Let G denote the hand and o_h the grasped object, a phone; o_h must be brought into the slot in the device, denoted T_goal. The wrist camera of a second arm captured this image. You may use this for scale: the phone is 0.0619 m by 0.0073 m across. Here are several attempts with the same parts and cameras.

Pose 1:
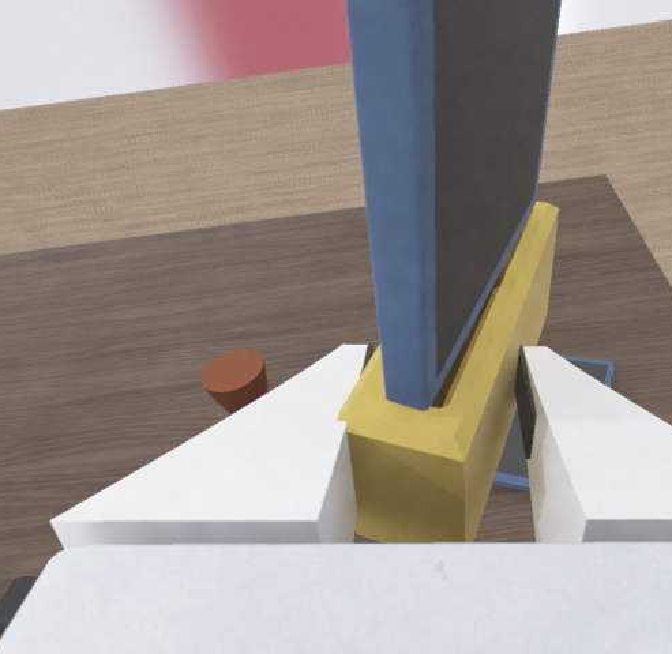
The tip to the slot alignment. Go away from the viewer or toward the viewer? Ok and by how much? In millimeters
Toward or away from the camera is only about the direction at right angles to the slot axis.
away, 3.1 mm

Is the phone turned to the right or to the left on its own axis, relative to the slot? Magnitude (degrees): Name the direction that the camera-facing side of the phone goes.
left, 2.8°

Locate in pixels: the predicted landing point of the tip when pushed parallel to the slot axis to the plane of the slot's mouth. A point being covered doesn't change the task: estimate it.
[473, 293]

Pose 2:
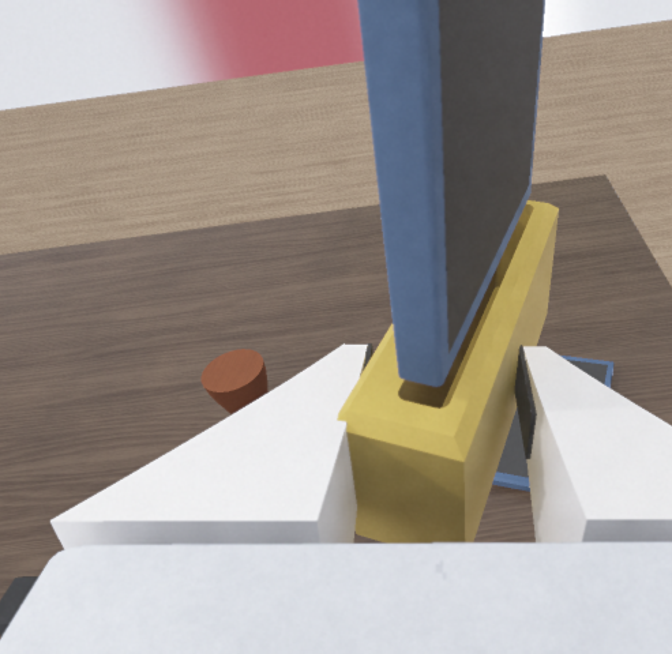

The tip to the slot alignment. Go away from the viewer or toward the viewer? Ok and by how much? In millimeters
toward, 0.2 mm

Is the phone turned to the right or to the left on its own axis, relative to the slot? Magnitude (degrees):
0.0°

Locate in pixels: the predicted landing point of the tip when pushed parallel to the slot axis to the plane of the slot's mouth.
[476, 283]

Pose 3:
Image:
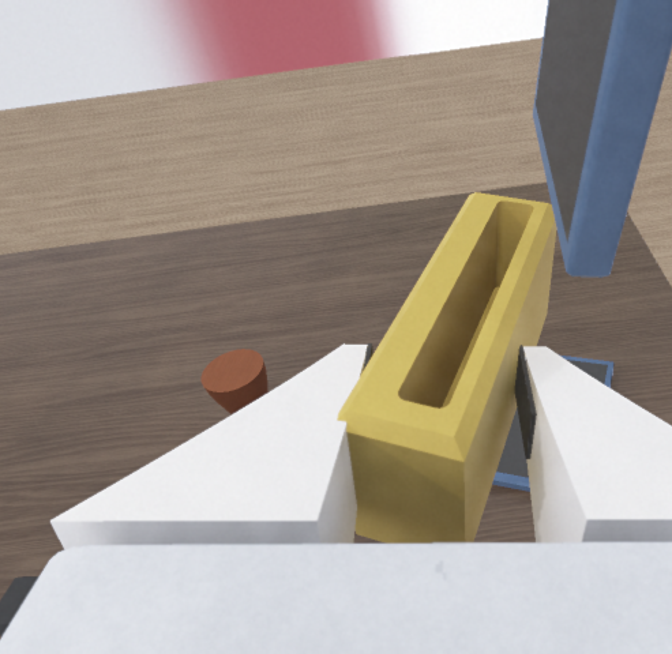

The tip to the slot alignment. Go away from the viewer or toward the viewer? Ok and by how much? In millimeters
toward, 18.8 mm

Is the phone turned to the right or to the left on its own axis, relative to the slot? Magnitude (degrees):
right, 17.8°

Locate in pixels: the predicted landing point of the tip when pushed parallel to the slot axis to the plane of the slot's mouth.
[557, 233]

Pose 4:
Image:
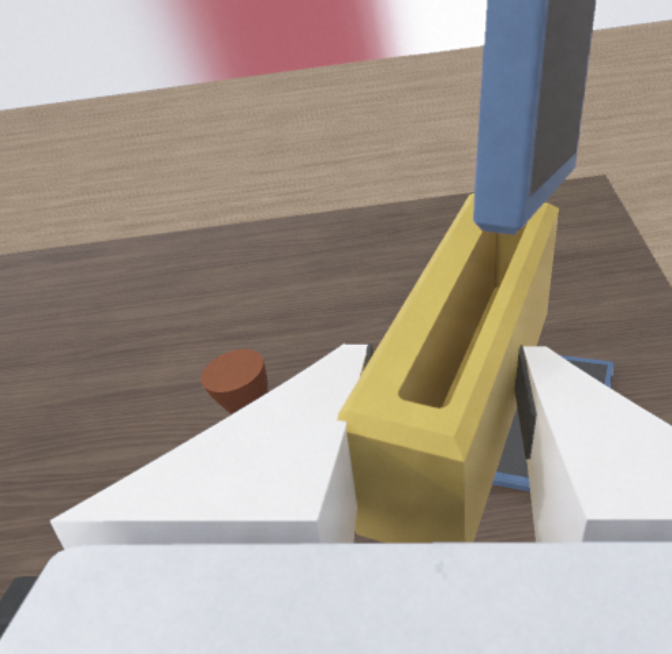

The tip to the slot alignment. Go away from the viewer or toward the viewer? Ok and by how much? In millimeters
toward, 8.3 mm

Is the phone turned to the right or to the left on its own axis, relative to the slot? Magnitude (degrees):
right, 0.4°

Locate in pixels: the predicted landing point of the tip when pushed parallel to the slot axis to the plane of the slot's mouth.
[530, 260]

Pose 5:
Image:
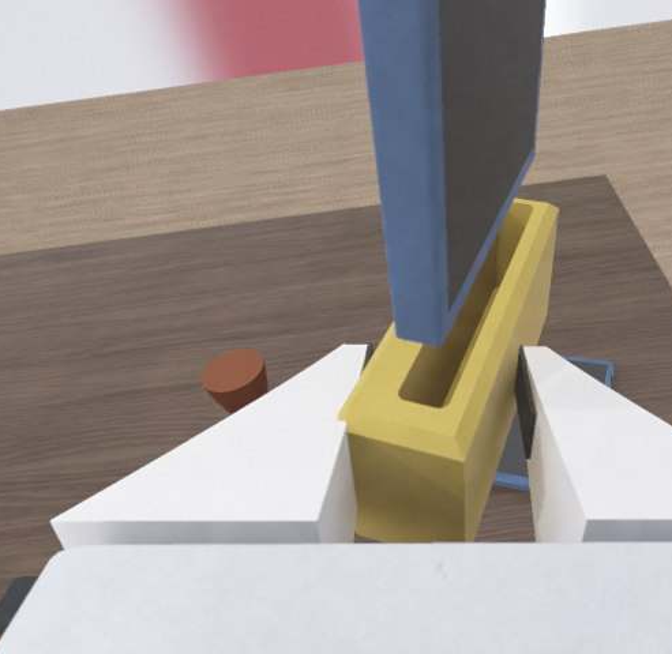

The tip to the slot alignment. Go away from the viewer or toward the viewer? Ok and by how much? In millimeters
0.0 mm

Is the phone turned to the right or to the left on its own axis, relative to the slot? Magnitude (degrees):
0.0°

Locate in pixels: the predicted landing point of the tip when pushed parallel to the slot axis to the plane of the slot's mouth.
[478, 283]

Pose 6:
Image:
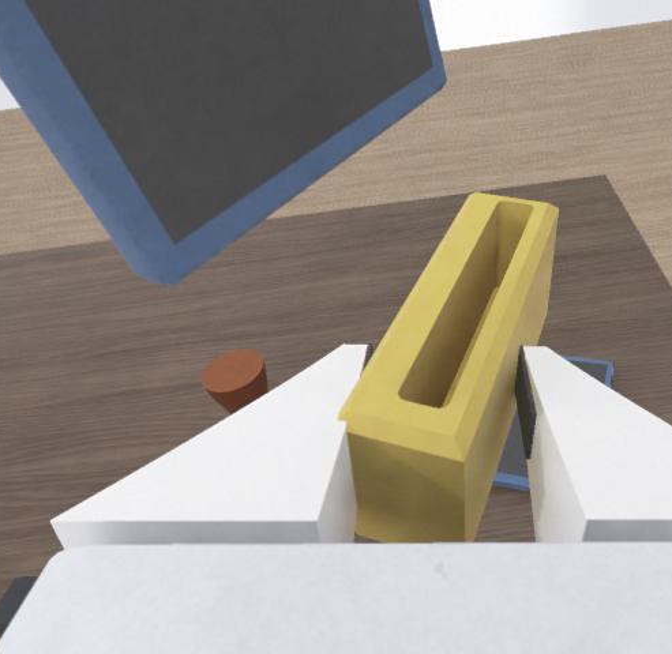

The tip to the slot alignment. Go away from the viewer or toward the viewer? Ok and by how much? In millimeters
away, 3.4 mm

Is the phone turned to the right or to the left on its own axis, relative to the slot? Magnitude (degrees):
left, 15.9°

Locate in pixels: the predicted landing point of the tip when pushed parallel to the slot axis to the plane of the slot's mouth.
[346, 305]

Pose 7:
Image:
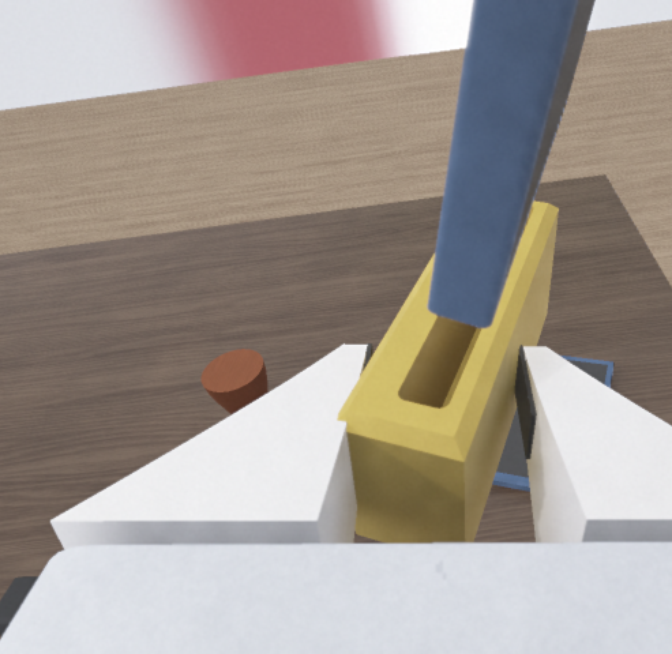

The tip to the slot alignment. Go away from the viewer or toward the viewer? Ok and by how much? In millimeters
away, 12.9 mm

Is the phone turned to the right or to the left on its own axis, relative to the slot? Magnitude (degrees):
right, 2.7°

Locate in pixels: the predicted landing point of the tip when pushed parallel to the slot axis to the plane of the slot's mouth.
[504, 329]

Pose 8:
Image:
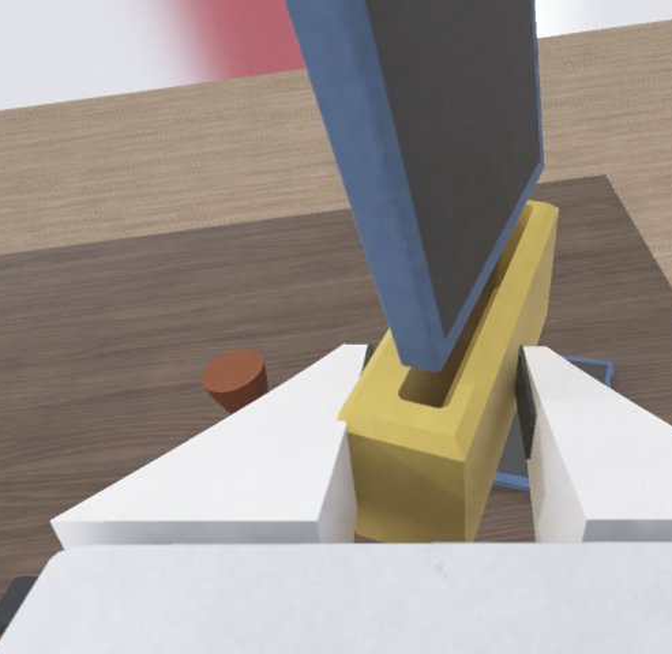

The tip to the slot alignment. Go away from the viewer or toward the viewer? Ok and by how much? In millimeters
toward, 3.4 mm

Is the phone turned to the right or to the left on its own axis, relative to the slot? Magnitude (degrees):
left, 3.5°

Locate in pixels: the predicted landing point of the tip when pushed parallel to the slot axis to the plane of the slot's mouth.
[484, 273]
